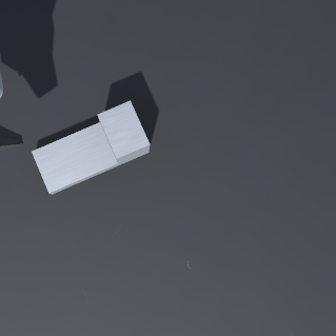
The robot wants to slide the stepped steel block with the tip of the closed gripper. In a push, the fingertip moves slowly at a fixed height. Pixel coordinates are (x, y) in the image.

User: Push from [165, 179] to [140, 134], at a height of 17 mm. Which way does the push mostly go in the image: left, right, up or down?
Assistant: up

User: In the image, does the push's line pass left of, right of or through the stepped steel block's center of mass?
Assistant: Right of it

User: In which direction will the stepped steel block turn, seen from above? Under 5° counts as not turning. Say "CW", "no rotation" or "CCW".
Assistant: CCW
